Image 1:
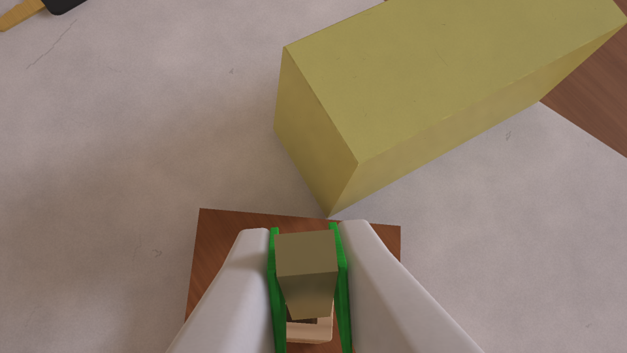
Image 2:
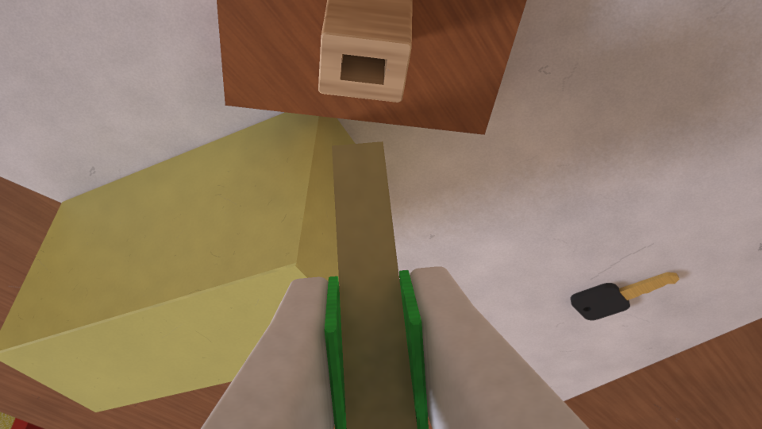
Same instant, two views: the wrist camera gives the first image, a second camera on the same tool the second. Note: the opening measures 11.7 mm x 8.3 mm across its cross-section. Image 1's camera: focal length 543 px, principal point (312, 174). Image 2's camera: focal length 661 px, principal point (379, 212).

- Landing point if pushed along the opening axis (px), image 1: (299, 313)
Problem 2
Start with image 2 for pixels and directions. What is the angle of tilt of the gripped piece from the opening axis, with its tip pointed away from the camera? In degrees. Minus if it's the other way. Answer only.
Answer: -2.4
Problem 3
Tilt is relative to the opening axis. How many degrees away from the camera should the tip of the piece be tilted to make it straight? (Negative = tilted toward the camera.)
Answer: 2.4°
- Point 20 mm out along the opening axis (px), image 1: (307, 305)
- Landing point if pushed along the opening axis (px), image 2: (366, 67)
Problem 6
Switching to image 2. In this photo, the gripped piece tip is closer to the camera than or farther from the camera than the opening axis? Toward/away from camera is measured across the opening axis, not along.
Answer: Closer
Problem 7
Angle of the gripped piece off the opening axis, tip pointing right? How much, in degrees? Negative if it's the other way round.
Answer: -7.3
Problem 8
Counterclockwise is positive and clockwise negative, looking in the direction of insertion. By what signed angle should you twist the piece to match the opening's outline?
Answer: -8.4°
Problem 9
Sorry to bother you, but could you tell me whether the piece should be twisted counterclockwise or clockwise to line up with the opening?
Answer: Clockwise
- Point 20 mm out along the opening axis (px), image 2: (358, 120)
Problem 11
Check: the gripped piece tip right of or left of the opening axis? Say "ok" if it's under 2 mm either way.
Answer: ok
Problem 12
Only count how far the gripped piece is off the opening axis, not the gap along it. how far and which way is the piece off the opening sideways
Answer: 0.7 mm right
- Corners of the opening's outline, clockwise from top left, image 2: (342, 54), (387, 59), (383, 84), (340, 79)
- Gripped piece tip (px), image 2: (358, 155)
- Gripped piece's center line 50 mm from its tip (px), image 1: (307, 271)
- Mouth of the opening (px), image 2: (363, 69)
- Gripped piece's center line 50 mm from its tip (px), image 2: (375, 356)
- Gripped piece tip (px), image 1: (310, 304)
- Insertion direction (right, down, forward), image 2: [0.04, -0.75, 0.66]
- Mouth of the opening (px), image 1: (301, 311)
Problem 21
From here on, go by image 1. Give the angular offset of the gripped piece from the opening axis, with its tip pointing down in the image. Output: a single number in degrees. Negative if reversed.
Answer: 2.6
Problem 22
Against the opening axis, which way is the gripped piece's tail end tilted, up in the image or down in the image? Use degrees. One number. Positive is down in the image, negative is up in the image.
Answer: -2.6
